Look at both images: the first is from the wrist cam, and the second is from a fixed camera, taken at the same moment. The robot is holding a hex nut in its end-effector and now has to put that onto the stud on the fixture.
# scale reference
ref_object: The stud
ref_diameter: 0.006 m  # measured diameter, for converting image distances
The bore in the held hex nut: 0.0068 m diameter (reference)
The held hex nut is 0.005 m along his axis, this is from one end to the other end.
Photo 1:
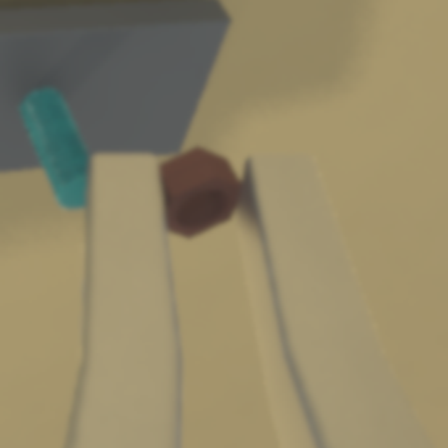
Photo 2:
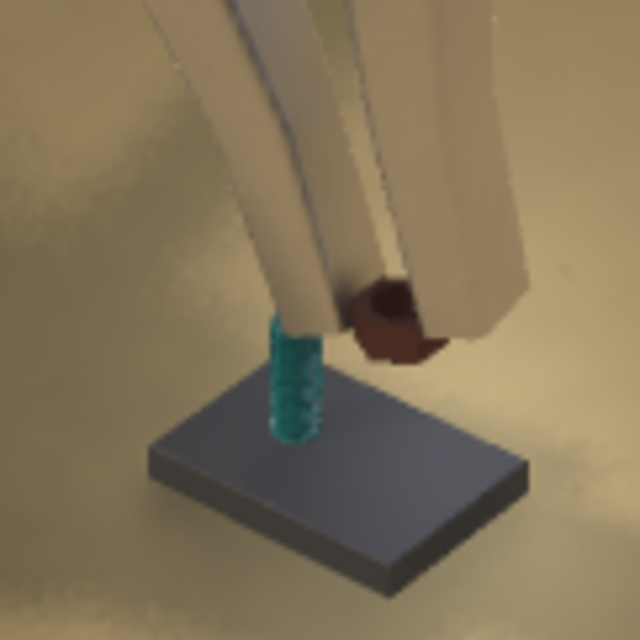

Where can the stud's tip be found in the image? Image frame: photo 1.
(80, 194)
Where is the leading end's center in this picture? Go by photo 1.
(185, 175)
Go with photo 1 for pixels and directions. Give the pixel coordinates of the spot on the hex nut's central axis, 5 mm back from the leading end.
(202, 208)
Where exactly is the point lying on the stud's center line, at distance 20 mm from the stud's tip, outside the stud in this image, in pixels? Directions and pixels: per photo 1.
(143, 338)
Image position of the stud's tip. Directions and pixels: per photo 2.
(296, 320)
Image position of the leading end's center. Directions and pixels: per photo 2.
(400, 340)
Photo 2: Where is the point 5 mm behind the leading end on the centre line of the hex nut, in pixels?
(400, 303)
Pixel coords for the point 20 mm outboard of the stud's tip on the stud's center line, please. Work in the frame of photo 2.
(296, 170)
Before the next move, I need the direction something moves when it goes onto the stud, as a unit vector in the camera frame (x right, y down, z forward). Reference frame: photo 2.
[0.02, 0.76, 0.65]
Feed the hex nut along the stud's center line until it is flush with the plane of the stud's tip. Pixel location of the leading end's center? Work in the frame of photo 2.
(399, 350)
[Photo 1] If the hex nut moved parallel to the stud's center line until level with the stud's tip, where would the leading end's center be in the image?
(180, 167)
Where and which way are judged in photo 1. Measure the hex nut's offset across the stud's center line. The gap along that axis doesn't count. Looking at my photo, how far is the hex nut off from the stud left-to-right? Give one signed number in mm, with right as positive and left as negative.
+12 mm
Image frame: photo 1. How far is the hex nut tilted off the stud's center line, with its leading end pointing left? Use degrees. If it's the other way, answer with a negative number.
0
